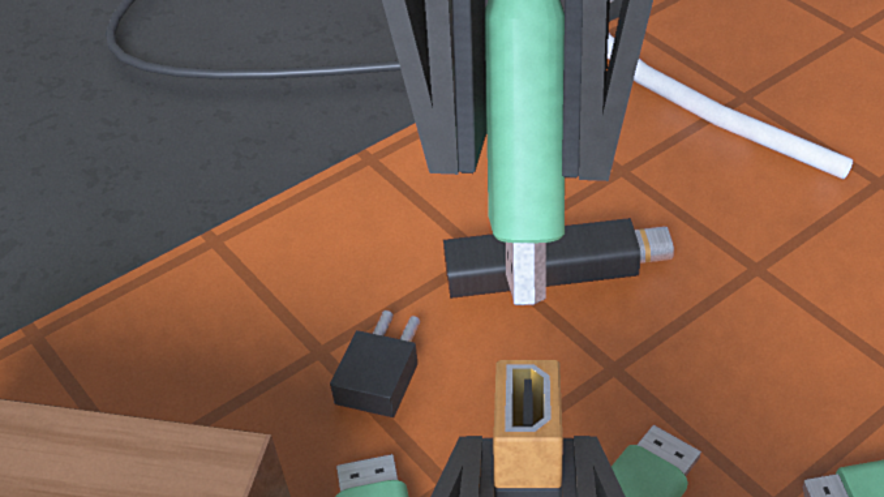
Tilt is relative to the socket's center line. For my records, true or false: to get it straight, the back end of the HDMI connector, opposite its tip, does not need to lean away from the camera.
True
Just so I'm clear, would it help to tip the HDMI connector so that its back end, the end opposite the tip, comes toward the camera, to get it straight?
Yes
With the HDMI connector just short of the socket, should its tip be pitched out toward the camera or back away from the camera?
Back away from the camera
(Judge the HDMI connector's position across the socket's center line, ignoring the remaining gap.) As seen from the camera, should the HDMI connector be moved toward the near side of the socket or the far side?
far
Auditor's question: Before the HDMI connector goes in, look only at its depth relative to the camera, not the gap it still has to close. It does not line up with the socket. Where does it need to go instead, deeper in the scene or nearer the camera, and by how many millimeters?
Deeper in the scene, 5.2 mm
